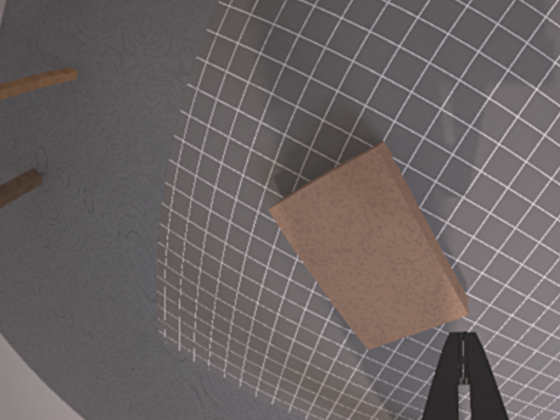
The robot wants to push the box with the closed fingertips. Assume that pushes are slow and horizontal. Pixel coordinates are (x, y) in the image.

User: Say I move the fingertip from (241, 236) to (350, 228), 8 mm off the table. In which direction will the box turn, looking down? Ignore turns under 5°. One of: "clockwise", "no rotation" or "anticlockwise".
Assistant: clockwise
